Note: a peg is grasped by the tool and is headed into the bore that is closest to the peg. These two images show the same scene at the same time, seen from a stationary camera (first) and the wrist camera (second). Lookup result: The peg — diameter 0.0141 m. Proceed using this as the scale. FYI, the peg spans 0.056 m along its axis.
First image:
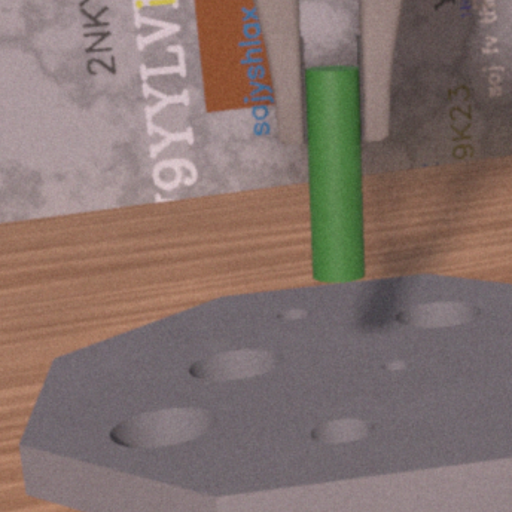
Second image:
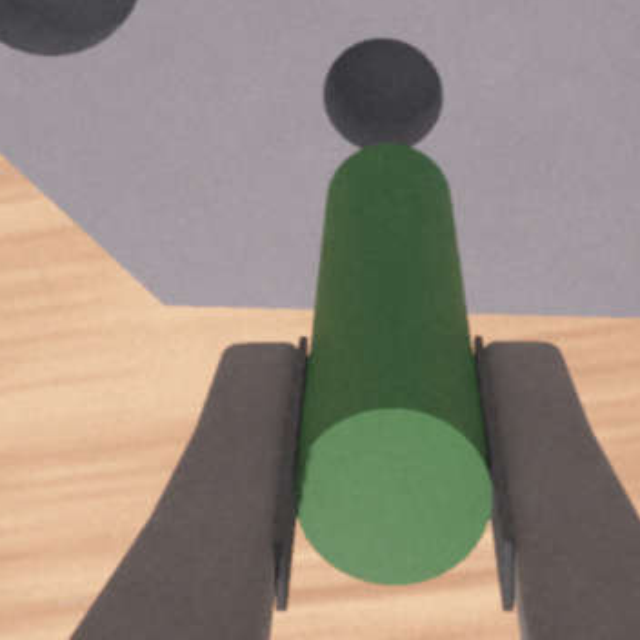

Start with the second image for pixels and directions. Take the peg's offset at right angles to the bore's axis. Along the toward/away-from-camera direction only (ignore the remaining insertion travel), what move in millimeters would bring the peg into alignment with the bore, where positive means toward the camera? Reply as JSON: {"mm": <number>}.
{"mm": -1.3}
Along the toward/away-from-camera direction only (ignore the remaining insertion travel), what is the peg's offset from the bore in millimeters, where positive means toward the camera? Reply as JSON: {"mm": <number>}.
{"mm": 1.3}
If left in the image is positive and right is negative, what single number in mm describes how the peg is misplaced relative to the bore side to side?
-2.8 mm
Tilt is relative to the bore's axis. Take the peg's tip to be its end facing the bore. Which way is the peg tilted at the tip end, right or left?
Left
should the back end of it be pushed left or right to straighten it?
left
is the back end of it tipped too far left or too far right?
right
